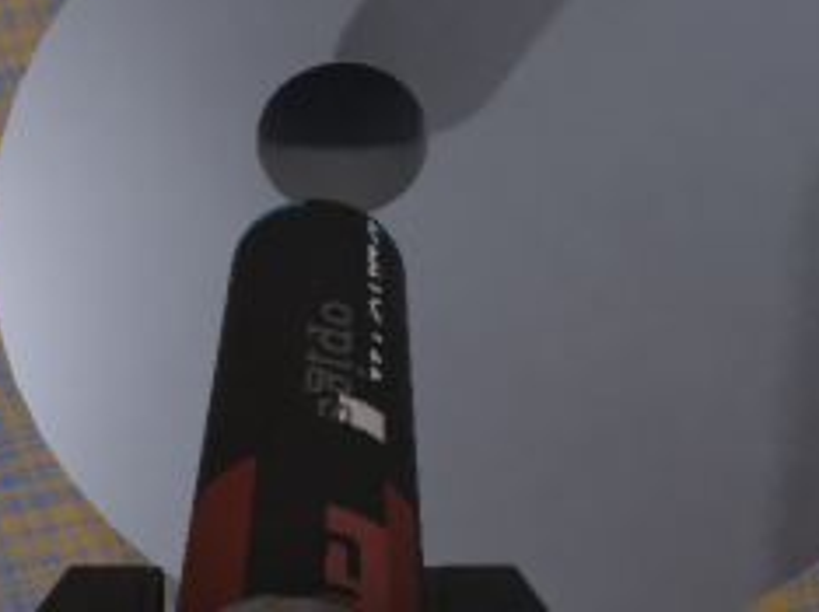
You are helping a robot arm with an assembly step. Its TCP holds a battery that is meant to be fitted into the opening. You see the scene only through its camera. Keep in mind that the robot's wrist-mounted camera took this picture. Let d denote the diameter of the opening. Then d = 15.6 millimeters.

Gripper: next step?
Swing the battery's back end 3 degrees right, pivoting on its leading end. Shift the battery 3 mm right and 6 mm toward the camera. Then guide it straight in.
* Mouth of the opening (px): (342, 140)
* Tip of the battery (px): (318, 272)
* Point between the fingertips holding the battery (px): (292, 603)
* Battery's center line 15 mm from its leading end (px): (310, 421)
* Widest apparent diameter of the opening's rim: 172 px
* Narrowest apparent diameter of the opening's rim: 153 px
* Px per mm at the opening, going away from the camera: 9.9
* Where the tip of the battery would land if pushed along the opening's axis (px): (315, 196)
